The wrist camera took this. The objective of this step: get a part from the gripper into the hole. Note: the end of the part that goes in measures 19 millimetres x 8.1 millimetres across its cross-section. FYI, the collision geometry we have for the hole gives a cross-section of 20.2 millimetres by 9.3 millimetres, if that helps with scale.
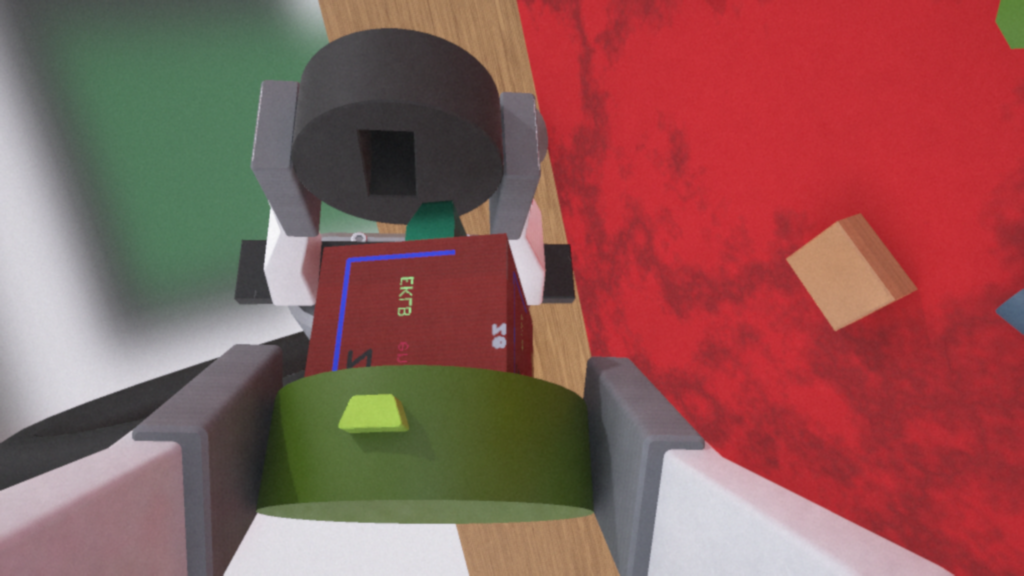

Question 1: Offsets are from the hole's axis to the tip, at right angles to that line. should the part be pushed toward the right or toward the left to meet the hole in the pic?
toward the left
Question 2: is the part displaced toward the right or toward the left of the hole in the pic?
toward the right
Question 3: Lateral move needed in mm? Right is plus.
-10.3 mm
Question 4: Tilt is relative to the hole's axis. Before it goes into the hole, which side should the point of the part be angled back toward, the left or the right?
It should be angled back toward the left.
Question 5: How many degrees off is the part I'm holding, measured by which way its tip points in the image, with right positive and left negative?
3.0°
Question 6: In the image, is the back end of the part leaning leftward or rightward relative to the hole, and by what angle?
Leftward, 3.0°
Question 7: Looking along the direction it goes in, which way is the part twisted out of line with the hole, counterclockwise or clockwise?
It's twisted 15.5° counterclockwise out of line.
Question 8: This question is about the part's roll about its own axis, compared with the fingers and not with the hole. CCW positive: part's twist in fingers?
+15.5°
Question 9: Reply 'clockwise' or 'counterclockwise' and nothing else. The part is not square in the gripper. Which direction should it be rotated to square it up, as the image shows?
clockwise
